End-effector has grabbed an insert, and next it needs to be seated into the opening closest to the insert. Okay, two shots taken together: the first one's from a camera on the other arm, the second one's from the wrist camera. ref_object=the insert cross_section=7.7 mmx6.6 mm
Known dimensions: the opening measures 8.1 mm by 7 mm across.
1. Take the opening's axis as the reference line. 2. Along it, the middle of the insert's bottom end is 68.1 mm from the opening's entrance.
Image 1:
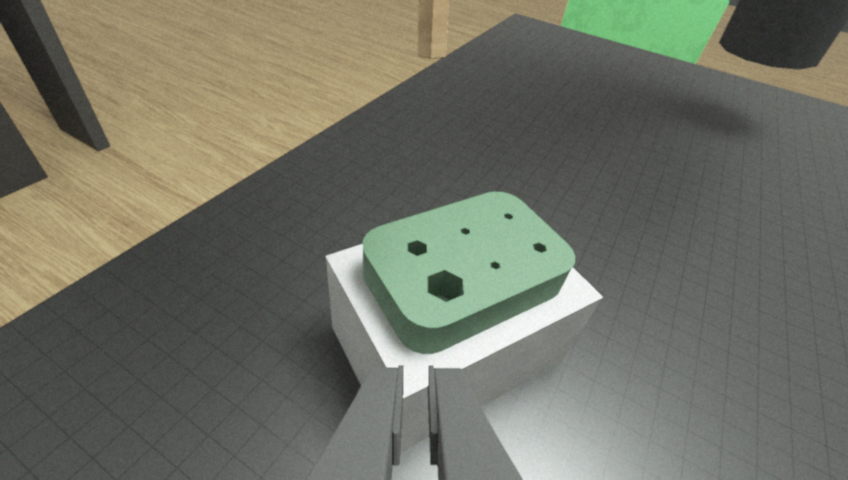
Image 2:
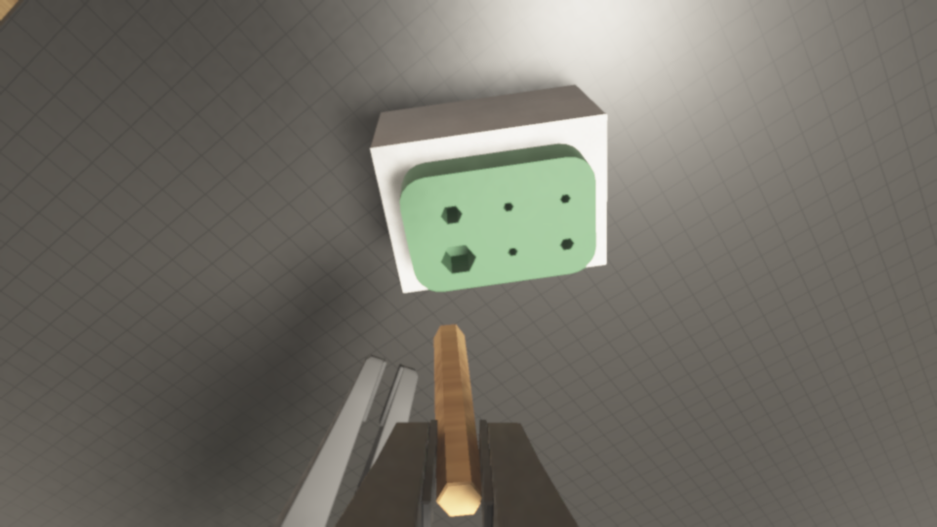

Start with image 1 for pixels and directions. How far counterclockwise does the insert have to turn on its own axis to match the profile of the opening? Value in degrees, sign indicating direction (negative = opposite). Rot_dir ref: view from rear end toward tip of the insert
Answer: +4

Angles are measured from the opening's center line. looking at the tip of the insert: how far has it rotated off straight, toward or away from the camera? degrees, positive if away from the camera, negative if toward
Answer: -9°

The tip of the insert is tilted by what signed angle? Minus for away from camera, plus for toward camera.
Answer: +9°

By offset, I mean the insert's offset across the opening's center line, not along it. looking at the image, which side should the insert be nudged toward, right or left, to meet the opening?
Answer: right

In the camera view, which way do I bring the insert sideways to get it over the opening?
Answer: To the right

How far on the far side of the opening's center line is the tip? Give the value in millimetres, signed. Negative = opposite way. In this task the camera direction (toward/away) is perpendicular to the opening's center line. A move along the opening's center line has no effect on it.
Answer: -2.3

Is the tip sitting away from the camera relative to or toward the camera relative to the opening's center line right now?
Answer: toward

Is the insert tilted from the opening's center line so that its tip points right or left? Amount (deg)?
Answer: 4° right
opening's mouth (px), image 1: (417, 247)
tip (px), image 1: (431, 55)
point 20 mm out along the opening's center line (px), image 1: (422, 204)
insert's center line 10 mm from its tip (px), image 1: (433, 8)
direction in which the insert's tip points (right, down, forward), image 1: [-0.03, 0.82, 0.58]
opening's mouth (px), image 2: (451, 215)
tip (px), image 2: (449, 336)
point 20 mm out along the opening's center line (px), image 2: (453, 241)
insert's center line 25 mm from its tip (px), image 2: (453, 393)
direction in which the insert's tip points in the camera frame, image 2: [-0.07, -0.35, 0.93]
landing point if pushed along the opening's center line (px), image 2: (443, 218)
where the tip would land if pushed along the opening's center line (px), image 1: (410, 251)
